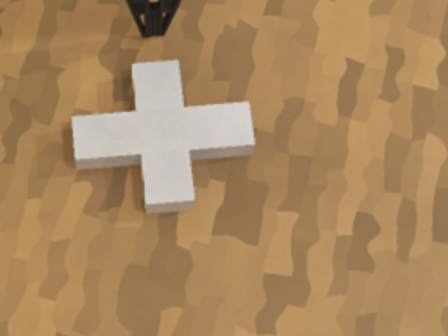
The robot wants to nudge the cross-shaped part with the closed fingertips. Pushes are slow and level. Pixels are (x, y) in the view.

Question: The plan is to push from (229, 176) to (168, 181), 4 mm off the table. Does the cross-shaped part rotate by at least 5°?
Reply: Yes

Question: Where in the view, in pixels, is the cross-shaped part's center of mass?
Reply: (162, 135)
